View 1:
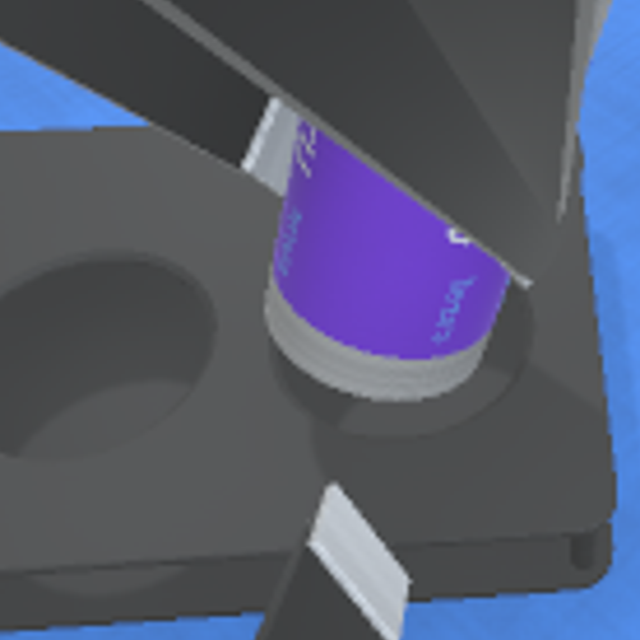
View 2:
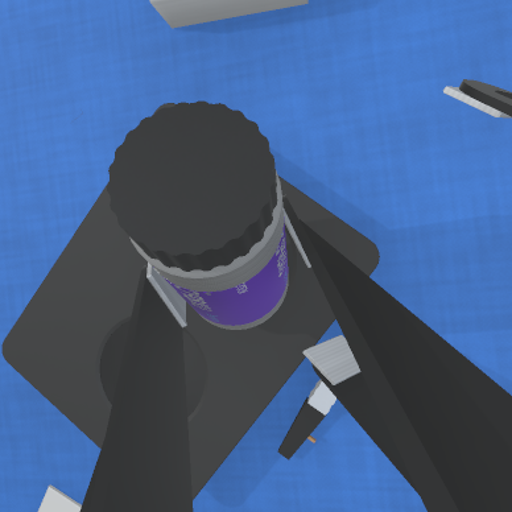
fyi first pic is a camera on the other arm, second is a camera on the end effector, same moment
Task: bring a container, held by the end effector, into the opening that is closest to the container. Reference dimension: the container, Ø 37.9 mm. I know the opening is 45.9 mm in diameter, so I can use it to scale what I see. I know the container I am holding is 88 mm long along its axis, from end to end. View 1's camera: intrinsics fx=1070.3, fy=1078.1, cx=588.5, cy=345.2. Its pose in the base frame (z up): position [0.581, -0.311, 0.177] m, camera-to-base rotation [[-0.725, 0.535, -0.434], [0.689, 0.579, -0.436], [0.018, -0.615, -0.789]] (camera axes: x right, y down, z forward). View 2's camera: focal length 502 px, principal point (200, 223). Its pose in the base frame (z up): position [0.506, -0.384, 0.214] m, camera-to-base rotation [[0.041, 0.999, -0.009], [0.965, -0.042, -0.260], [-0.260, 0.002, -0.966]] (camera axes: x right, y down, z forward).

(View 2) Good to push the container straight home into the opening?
No. Tilt the container's tail end 4° left and 21° down in the image, pivoting on its leading end. Move the container 3.0 mm left and 6.7 mm up in the image. Then push it straight in.
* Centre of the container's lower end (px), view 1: (375, 328)
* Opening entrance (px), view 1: (403, 330)
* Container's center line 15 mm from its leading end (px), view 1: (393, 262)
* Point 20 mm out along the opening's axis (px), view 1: (389, 256)
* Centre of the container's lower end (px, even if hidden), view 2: (236, 279)
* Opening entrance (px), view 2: (233, 259)
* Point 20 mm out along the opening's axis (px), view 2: (222, 263)
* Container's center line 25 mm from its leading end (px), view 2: (227, 259)
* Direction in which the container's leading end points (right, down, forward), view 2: [0.18, 0.35, 0.92]
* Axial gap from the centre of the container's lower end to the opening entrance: 8.7 mm
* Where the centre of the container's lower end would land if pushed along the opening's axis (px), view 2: (241, 276)
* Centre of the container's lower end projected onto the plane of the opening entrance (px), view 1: (382, 359)
